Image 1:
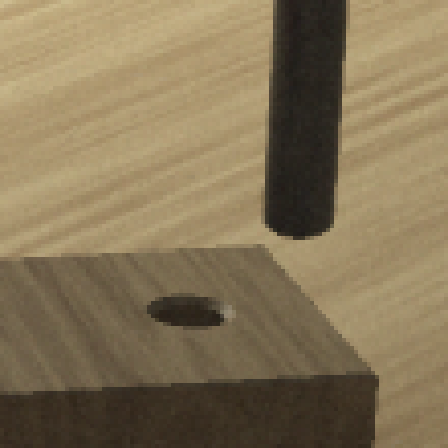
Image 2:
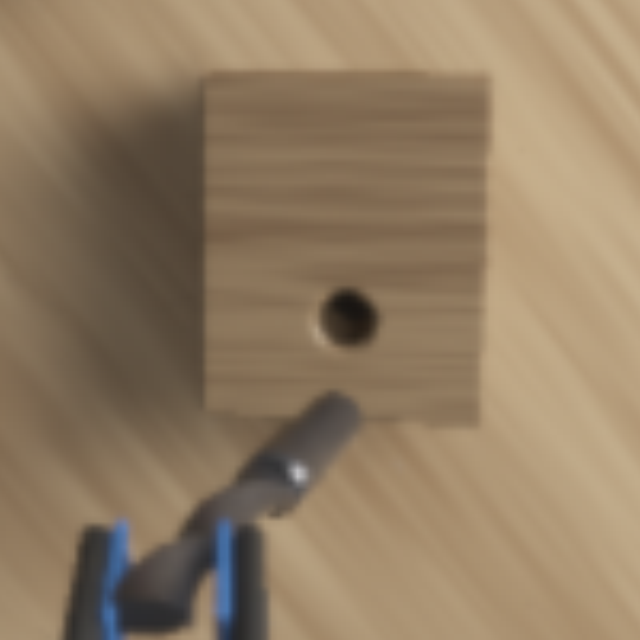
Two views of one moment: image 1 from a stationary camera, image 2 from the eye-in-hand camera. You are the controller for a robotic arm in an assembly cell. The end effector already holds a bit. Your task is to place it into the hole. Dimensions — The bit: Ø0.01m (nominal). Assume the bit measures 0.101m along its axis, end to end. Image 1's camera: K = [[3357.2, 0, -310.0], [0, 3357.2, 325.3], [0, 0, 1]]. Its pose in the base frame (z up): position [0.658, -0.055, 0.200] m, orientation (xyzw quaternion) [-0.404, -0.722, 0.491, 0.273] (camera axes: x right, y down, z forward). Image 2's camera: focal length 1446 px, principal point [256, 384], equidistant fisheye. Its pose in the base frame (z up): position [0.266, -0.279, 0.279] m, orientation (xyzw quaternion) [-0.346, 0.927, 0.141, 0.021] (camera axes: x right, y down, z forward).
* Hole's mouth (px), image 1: [189, 311]
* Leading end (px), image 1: [297, 226]
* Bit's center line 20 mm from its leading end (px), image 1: [305, 96]
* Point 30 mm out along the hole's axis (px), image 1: [201, 108]
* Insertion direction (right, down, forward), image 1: [0.00, 0.93, 0.37]
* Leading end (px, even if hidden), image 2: [334, 418]
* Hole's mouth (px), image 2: [345, 320]
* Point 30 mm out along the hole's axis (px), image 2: [330, 359]
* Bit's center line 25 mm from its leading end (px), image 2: [302, 452]
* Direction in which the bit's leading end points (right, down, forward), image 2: [0.26, -0.19, 0.95]
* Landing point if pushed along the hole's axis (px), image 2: [340, 400]
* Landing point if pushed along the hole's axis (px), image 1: [292, 307]
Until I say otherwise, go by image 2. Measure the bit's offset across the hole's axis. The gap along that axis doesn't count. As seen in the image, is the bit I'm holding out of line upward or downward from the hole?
downward
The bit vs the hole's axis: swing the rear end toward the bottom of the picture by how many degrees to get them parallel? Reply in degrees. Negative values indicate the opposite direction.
3
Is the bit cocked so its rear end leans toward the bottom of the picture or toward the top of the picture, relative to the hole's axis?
Up
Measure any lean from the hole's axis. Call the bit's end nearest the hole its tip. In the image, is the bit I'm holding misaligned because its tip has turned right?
Yes
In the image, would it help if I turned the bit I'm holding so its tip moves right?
No
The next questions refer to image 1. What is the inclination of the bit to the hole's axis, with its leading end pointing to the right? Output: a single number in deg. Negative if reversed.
1
